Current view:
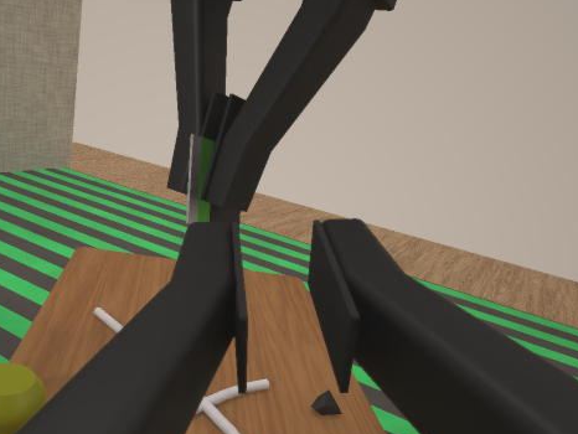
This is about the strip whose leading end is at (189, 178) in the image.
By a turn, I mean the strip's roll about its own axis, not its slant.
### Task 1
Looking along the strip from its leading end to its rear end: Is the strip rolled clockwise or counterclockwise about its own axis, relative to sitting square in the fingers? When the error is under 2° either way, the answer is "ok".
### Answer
Counterclockwise
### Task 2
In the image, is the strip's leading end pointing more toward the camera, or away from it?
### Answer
Toward
